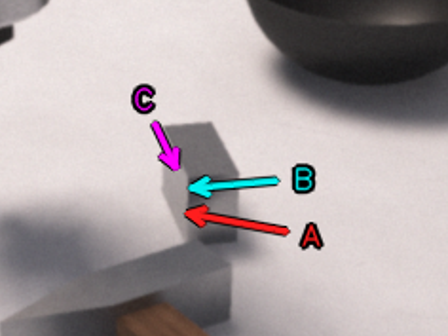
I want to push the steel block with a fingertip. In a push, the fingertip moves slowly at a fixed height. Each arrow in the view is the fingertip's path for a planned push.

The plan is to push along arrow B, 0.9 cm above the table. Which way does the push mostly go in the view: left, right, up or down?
left

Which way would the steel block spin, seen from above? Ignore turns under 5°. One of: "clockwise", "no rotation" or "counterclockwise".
counterclockwise
